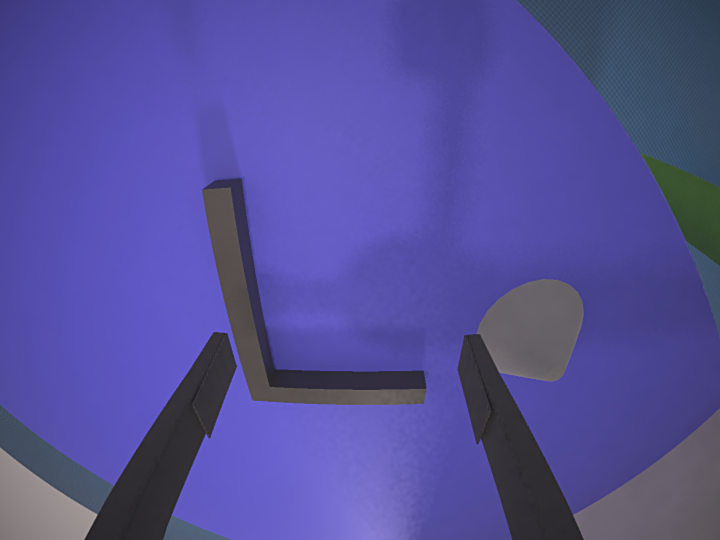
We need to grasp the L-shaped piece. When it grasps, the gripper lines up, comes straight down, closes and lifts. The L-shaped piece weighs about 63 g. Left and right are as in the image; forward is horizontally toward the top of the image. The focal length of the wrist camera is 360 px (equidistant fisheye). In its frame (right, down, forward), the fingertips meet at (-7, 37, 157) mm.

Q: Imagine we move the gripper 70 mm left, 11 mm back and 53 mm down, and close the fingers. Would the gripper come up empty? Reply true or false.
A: false

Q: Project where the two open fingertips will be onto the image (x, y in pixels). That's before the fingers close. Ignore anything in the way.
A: (163, 302) and (320, 306)

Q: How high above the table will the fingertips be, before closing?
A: 5 mm
